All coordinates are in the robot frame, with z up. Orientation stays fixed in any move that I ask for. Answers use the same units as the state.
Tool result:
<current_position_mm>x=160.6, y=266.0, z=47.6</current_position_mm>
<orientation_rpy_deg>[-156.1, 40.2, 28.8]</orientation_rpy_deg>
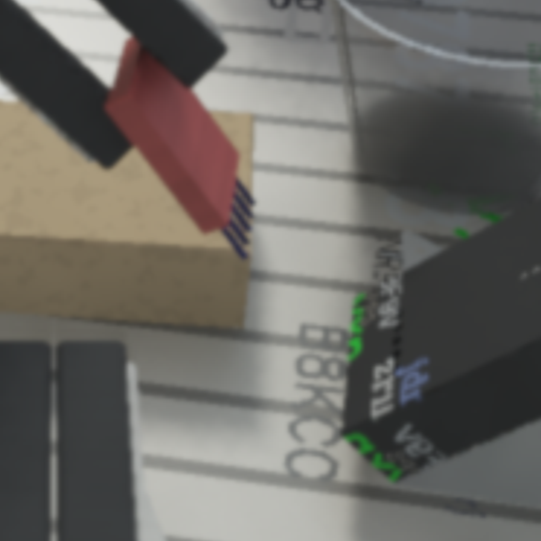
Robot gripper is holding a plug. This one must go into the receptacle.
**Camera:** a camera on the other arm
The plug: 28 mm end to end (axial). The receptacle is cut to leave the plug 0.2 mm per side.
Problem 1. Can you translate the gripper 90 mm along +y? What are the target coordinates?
x=160.6, y=356.0, z=47.6
